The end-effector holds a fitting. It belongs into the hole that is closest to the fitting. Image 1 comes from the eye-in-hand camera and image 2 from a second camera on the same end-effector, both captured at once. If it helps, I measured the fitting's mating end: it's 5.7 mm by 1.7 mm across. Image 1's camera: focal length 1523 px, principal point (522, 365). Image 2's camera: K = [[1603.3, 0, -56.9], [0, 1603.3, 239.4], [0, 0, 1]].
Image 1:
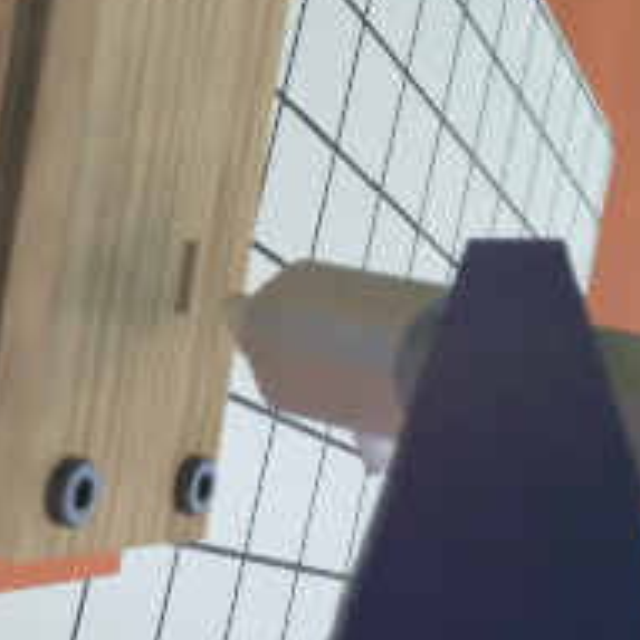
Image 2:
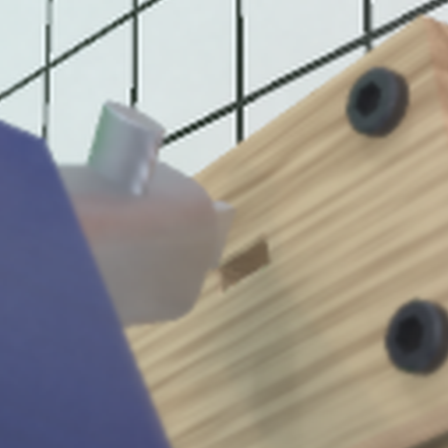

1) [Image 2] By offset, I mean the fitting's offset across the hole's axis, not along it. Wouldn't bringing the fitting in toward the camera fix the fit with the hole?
No
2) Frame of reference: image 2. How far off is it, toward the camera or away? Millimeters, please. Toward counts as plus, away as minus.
+2.8 mm
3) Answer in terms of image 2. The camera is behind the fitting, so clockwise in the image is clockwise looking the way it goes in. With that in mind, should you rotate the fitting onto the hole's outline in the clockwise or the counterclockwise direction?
Rotate it in the clockwise direction.
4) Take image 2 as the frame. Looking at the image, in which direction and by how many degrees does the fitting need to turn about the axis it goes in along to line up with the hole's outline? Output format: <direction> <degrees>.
clockwise 41
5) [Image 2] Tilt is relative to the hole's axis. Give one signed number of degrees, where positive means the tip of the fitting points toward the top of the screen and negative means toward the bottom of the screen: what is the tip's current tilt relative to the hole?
14
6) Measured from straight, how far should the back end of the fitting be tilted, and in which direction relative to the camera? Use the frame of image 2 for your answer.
14°, away from the camera
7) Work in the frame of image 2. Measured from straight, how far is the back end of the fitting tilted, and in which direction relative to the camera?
14°, toward the camera
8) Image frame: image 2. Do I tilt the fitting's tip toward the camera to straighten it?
Yes.
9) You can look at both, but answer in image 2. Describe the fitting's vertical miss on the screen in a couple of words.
Too far up
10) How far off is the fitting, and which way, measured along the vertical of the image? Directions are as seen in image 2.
2.1 mm toward the top
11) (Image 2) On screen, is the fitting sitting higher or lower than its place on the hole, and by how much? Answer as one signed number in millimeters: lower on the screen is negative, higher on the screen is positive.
+2.1 mm
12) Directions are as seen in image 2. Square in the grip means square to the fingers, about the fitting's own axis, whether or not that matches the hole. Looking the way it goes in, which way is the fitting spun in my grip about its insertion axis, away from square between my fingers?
Counterclockwise
